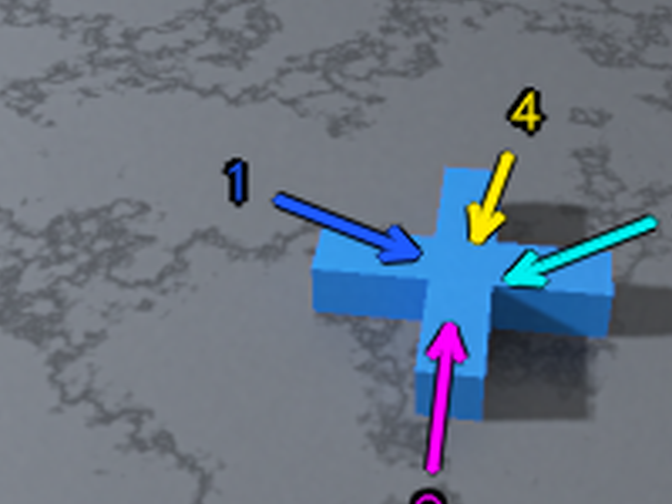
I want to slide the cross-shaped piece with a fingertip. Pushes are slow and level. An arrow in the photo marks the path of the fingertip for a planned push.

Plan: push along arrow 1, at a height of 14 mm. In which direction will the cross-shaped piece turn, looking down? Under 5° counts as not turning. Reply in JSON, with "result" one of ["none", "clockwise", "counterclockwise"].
{"result": "counterclockwise"}
